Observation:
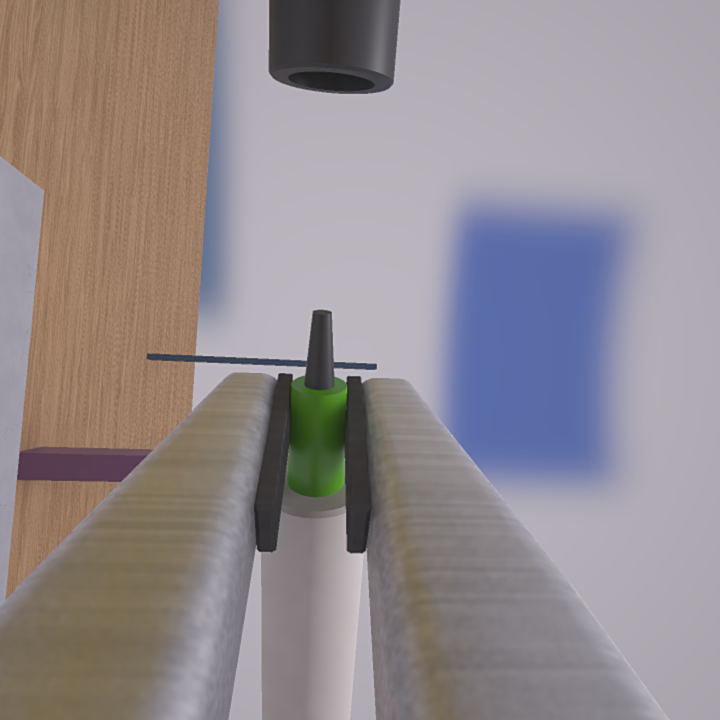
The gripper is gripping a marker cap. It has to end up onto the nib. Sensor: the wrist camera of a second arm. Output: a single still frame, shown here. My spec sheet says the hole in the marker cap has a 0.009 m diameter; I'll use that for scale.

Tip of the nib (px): (322, 311)
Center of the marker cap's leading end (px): (331, 82)
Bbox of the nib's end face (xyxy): [312, 309, 331, 314]
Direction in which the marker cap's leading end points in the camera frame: [-0.07, 0.94, 0.33]
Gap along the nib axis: 25.0 mm
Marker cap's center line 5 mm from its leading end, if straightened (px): (333, 25)
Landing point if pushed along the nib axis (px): (322, 318)

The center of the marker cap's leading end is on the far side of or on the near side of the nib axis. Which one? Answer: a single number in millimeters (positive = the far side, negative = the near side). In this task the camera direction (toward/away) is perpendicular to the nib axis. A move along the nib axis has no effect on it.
-3.0

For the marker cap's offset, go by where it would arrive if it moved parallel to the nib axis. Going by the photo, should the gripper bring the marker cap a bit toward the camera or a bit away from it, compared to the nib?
A bit away from the camera, 3.0 mm.
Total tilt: 0°
